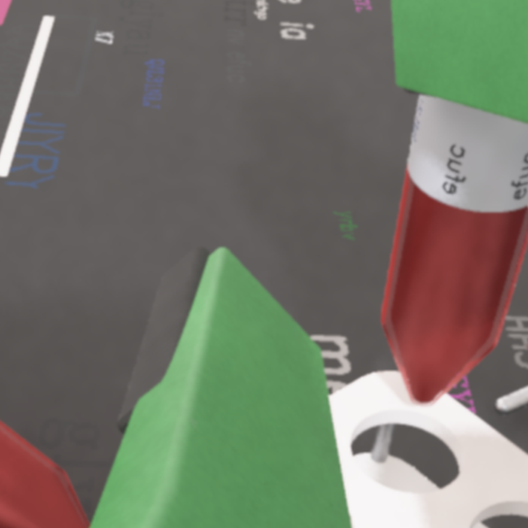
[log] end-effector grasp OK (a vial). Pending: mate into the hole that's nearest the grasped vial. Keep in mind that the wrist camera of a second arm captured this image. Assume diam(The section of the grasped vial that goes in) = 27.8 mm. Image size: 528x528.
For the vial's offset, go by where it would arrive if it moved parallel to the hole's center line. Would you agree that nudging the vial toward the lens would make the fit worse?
No
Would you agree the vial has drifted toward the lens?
No
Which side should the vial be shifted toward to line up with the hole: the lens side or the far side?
the lens side
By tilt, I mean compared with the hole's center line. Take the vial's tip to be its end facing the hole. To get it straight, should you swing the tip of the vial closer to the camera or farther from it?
closer
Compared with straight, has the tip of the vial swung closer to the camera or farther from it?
farther
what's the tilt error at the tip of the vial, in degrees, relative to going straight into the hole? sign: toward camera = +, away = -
-3°
